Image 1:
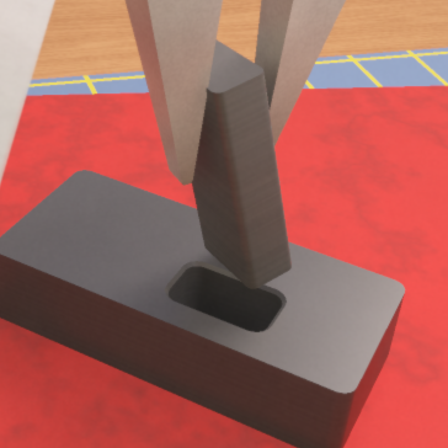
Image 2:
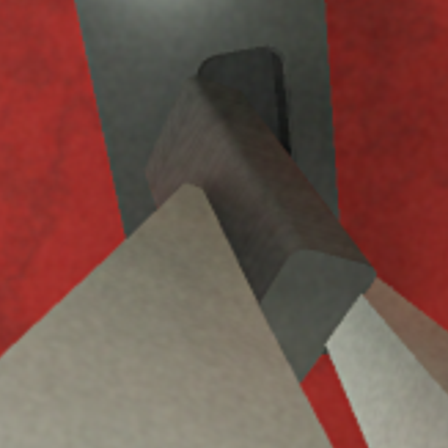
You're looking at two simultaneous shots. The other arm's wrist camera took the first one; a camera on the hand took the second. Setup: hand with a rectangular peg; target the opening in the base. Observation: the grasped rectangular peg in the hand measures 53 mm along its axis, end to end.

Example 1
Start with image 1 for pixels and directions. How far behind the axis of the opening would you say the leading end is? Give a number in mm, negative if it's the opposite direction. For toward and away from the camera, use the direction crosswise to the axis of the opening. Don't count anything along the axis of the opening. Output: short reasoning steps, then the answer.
Image 1: leading end at (247, 255), opening at (225, 295)
Image 2: leading end at (193, 135), opening at (247, 120)
Let g be the gap along the axis, d the offset away from image 1's camera, and s the offset to the right in image 1
s ≈ 3.6 mm
In image 1 it looks 10.0 mm out along the axis: 0.78 g + 0.63 d - 0.01 s = 10.0
In image 2 it looks -10.2 mm across the axis (right is positive): -1.0 d - 0.05 s = -10.2
Solving: g = 4.8 mm, d = 10.0 mm
=> 10.0

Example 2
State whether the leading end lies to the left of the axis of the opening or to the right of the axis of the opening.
right

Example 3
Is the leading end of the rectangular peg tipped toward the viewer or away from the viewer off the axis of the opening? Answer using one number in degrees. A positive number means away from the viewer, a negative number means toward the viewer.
5

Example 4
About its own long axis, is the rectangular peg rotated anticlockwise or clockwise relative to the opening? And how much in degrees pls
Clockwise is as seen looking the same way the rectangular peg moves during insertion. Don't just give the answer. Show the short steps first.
Across its leading end, its midline runs from (225, 267) to (268, 244)
Matched to the opening, that would run from (236, 272) to (257, 239)
So it's rolled about 32° clockwise
=> clockwise, 32°

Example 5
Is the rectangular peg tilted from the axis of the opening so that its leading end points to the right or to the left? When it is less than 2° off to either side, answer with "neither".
right

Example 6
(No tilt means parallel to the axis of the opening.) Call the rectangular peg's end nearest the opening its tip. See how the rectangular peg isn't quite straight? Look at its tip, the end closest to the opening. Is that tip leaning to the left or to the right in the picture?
Right
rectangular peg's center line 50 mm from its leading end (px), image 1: (215, 77)
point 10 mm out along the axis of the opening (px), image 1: (230, 261)
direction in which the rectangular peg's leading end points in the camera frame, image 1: [0.19, 0.81, 0.55]
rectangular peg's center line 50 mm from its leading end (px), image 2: (284, 309)
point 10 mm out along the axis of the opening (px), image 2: (253, 135)
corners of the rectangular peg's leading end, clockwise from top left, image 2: (188, 72), (248, 93), (197, 192), (141, 176)
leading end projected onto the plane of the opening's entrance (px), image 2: (192, 128)
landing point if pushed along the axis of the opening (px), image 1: (244, 271)
